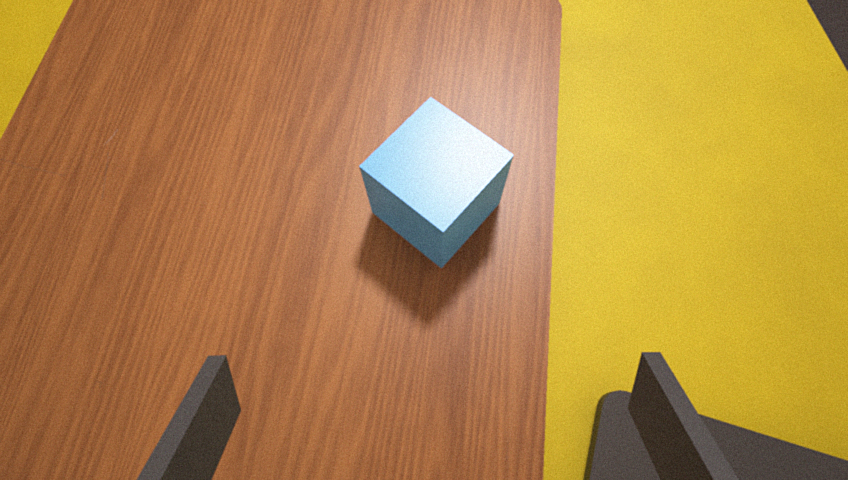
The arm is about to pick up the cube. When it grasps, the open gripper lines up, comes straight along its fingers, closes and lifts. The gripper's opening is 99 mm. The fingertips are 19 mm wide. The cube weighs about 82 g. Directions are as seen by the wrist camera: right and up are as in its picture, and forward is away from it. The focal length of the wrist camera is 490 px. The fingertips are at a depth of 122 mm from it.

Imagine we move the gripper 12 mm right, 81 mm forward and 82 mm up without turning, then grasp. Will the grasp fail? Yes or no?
Yes

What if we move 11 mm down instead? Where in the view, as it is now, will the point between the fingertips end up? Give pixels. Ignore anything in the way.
(432, 425)

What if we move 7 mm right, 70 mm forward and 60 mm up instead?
(446, 176)
